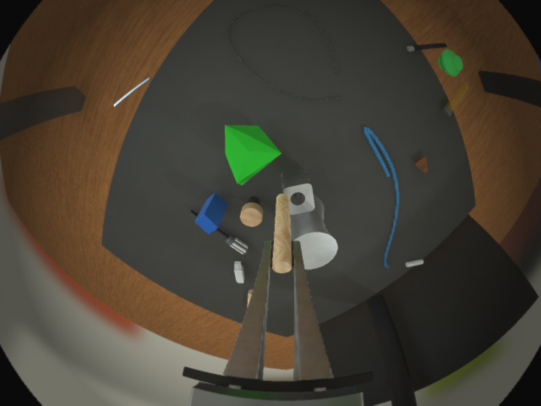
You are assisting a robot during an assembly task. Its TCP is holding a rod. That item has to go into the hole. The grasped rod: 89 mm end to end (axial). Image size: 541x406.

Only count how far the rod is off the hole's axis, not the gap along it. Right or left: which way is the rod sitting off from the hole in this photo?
left
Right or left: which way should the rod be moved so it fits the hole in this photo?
right
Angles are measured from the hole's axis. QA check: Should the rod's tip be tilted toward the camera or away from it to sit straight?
The tip should be tilted 3° away from the camera.
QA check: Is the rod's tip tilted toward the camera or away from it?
The tip is tilted 3° toward the camera.
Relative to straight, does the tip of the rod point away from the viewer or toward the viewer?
toward
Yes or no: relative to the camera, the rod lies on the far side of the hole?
No
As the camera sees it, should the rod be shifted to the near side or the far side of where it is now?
the far side
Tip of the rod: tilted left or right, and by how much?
Right by 4°
